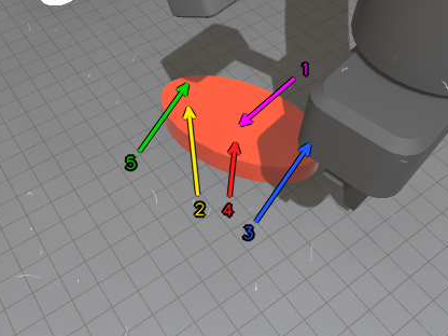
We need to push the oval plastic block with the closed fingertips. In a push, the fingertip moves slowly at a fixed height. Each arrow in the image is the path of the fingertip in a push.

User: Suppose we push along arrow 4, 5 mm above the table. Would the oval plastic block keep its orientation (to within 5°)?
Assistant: Yes.

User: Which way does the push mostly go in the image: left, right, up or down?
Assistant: up

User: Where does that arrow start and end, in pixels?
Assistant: From (229, 195) to (235, 144)
